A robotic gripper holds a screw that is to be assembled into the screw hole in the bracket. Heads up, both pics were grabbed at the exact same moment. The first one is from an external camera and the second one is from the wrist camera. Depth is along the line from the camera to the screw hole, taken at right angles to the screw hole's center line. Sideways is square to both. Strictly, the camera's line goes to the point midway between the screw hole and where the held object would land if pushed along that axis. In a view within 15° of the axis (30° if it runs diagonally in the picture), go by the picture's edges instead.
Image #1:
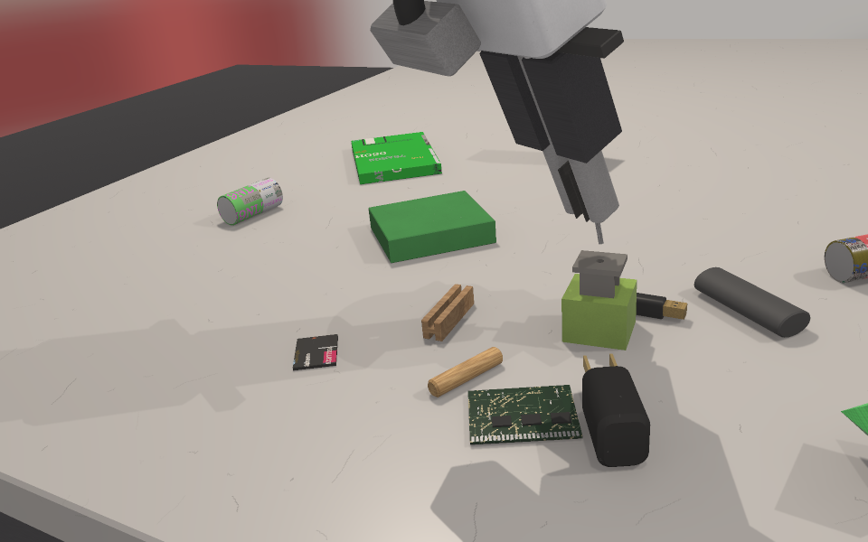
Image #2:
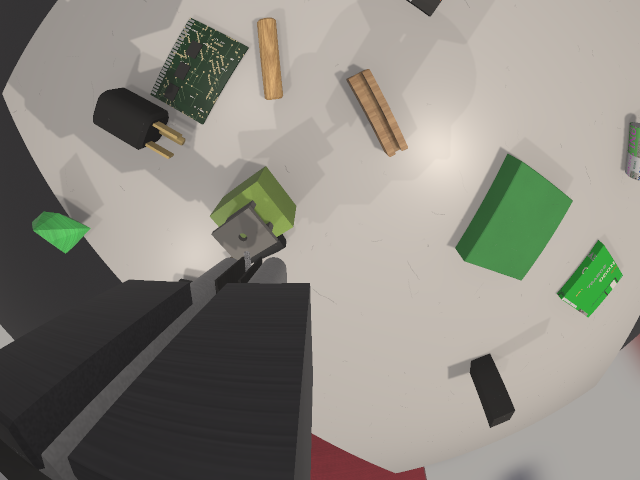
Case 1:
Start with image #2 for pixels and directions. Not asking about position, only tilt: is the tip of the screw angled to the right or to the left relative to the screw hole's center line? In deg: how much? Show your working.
Tip at [246, 253]
10 mm back along its center line: [248, 266]
If it were straight, that would be at [242, 266]
The difference has a component of 5.5 px to the right
At about 2.24 px/mm, that's 5.5 / 2.24 = 2.5 mm
Its back end leans asin(2.5 / 10) = 14° that way, so its tip points to the left
Answer: 14 deg left
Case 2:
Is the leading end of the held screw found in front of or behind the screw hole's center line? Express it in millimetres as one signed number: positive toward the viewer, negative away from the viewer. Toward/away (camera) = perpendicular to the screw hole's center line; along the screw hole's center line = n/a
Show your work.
Image #2: tip at [246, 253], screw hole at [242, 237]
Image #1: tip at [601, 243], screw hole at [599, 260]
Let g be the gap along the axis, d the offset away from image #2's camera, and s the offset to the right in image #2
s ≈ 4.5 mm
In image #2 it looks 6.3 mm out along the axis: 0.56 g + 0.83 d - 0.02 s = 6.3
In image #1 it looks 9.4 mm out along the axis: 0.9 g + 0.15 d + 0.4 s = 9.4
Solving: g = 8.1 mm, d = 2.3 mm
Answer: -2.3
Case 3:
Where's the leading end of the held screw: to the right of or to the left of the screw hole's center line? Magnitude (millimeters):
4.5 mm right
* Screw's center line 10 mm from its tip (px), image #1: [598, 225]
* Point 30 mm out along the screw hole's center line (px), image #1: [600, 209]
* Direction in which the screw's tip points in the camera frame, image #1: [0.22, 0.95, 0.21]
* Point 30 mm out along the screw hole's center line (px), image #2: [227, 275]
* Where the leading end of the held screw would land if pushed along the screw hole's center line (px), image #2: [249, 244]
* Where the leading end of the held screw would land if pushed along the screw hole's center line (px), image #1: [601, 257]
